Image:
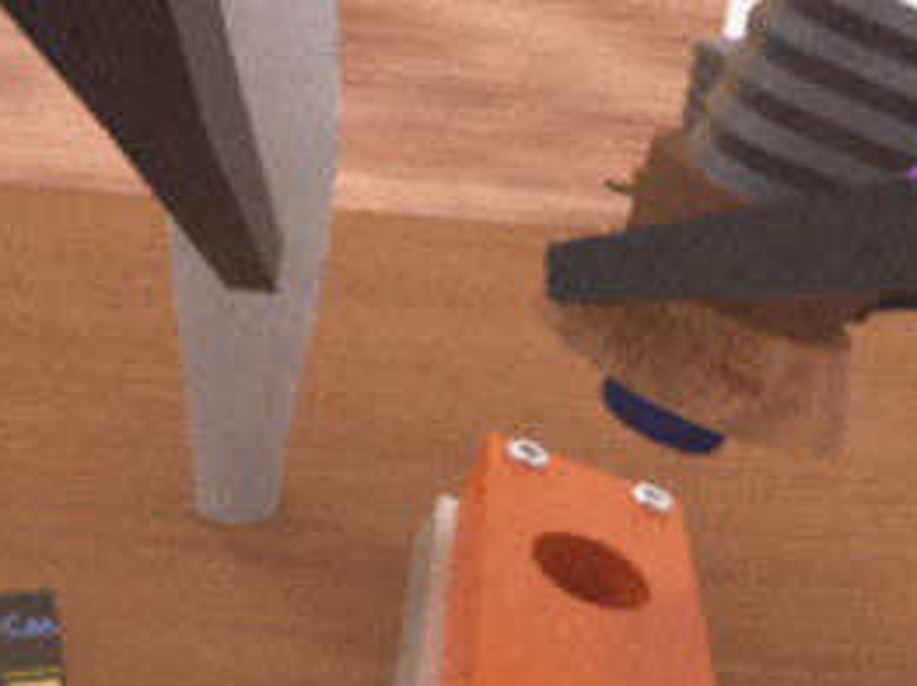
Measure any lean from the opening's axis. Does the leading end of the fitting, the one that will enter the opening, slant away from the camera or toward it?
toward

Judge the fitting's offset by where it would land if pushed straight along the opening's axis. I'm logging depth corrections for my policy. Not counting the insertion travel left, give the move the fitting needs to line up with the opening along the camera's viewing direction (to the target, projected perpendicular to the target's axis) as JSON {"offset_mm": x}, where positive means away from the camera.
{"offset_mm": 4}

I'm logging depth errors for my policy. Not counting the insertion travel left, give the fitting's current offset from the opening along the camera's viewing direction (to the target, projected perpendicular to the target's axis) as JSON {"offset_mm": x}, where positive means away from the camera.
{"offset_mm": -4}

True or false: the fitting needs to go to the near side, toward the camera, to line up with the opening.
False
